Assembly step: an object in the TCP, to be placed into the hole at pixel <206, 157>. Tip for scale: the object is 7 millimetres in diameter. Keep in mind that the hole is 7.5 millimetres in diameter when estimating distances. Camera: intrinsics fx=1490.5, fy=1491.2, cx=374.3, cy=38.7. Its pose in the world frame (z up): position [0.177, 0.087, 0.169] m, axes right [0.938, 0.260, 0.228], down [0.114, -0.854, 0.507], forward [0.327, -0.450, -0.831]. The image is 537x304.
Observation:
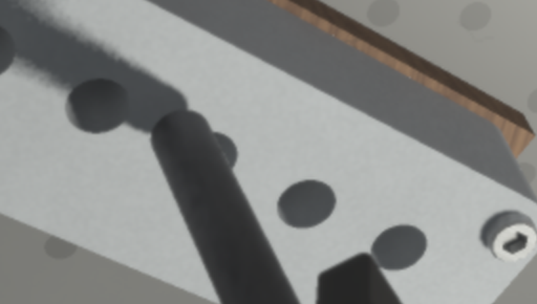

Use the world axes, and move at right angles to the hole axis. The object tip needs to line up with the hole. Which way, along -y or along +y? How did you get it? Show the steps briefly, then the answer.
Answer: Move right ≈ 2.4 mm, along [0.93, 0.38, 0.00]
Move to the far side ≈ 6.6 mm, along [0.38, -0.93, 0.00]
y: 2.4 × 0.38 + 6.6 × -0.93 = -5.2 mm
Answer: -y
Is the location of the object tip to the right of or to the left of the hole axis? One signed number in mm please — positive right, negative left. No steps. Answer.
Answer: -2.4
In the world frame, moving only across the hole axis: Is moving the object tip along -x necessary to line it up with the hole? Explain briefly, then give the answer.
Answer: Move right ≈ 2.4 mm, along [0.93, 0.38, 0.00]
Move to the far side ≈ 6.6 mm, along [0.38, -0.93, 0.00]
x: 2.4 × 0.93 + 6.6 × 0.38 = 4.7 mm
Answer: no
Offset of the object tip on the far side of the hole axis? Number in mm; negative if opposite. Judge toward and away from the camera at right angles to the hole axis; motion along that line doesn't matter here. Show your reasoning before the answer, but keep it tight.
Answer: Tip at [180, 135], hole at [206, 157]
Gap along the axis ≈ 3.8 mm
Pushed straight in, it lands at [176, 117]
Its miss has a component of 45.7 px to the near side
Scale that way ≈ 6.96 px/mm
Offset = 45.7 / 6.96 = 6.6 mm
Answer: -6.6
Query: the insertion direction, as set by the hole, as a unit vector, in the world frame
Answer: [0.00, 0.00, -1.00]
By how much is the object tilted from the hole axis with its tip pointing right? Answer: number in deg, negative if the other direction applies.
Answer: -8
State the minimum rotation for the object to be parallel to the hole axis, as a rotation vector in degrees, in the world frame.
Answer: [3, -7, 0]
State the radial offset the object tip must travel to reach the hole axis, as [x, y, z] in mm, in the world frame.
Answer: [4.7, -5.2, 0.0]
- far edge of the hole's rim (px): [211, 181]
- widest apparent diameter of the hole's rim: 63 px
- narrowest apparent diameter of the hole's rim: 50 px
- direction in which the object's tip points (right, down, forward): [-0.35, -0.47, 0.81]
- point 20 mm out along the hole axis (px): [231, 263]
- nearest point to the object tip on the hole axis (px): [210, 176]
